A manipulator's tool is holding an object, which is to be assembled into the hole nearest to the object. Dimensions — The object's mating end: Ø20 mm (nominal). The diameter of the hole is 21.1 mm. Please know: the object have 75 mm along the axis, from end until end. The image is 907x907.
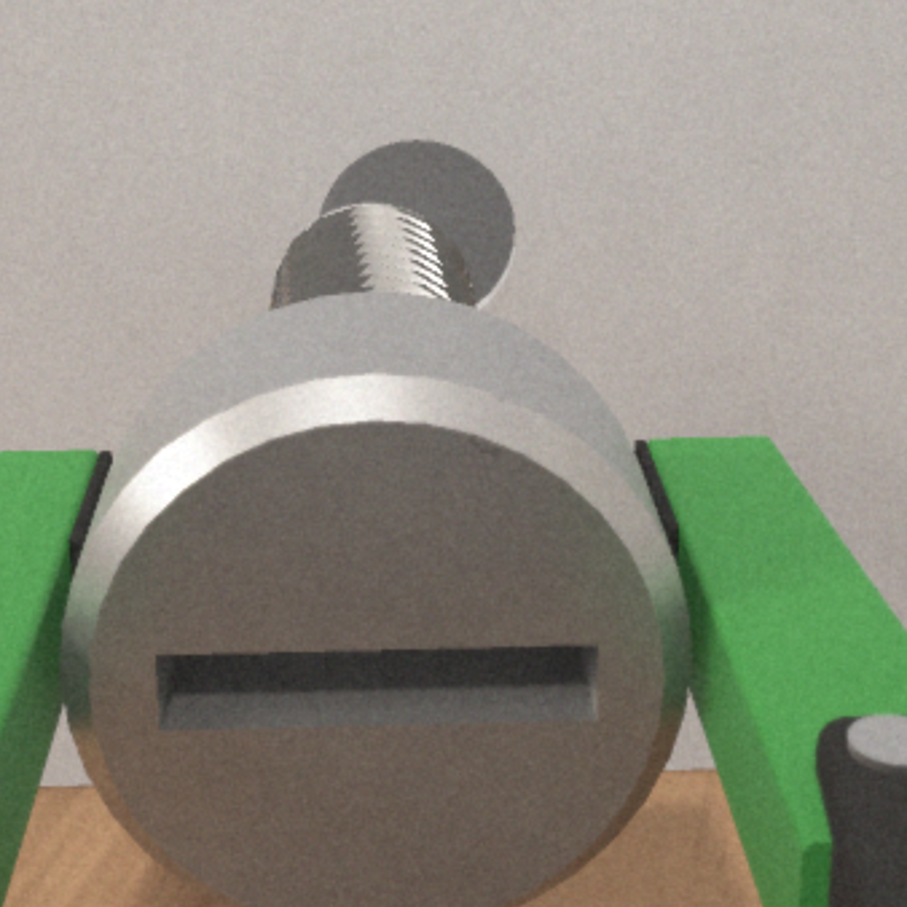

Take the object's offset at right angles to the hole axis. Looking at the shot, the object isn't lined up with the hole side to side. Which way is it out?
Left

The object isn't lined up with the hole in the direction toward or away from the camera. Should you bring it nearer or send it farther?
Nearer

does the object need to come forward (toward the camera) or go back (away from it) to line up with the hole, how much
forward, 1.9 mm
